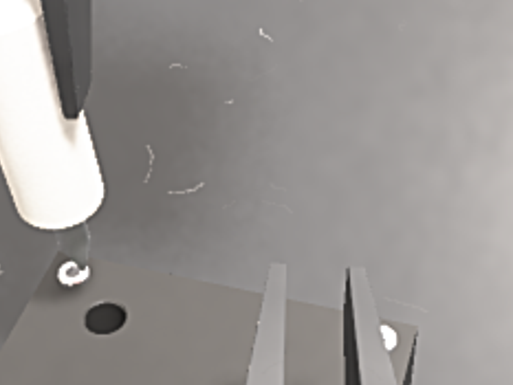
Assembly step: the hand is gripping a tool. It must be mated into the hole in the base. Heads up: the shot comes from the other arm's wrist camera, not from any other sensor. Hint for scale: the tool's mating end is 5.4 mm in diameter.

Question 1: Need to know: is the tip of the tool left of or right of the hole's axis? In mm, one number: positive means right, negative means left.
-1.9

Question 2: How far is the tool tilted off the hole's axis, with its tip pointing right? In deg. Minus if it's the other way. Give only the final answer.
4

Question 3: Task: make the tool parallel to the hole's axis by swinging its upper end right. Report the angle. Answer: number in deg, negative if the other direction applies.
4

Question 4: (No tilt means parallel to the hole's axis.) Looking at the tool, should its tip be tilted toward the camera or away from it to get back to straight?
toward

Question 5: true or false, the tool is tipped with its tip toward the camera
false

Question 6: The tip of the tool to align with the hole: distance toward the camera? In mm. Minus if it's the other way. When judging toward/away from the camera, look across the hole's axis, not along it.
3.4

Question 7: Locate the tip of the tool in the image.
(83, 270)

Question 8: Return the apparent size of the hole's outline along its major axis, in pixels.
42

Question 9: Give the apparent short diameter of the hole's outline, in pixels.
31

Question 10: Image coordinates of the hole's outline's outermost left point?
(84, 321)

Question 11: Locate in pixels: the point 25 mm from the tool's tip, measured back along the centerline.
(51, 170)

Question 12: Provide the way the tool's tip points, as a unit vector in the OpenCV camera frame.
[0.06, 0.63, 0.77]

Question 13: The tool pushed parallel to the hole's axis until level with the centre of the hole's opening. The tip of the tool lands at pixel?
(91, 305)

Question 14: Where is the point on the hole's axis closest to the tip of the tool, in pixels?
(97, 282)

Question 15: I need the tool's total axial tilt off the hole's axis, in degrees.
5
